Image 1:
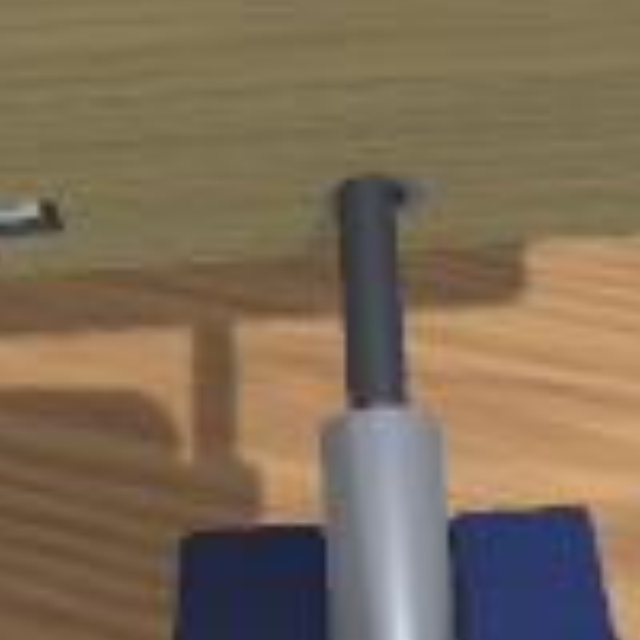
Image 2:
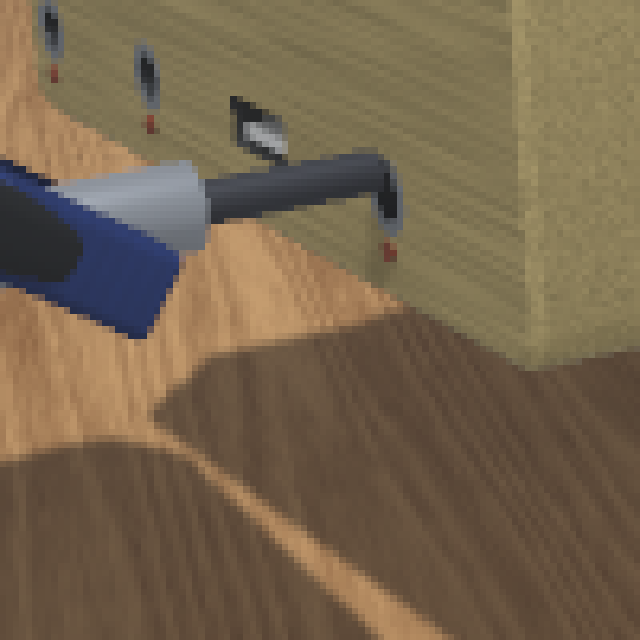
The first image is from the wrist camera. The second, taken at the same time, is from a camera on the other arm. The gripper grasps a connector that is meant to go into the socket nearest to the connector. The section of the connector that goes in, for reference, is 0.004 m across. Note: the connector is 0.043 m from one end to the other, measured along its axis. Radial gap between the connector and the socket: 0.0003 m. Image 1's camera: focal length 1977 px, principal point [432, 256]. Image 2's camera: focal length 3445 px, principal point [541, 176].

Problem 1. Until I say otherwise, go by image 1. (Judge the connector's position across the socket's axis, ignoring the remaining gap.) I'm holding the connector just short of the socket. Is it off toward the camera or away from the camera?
It's off toward the camera.
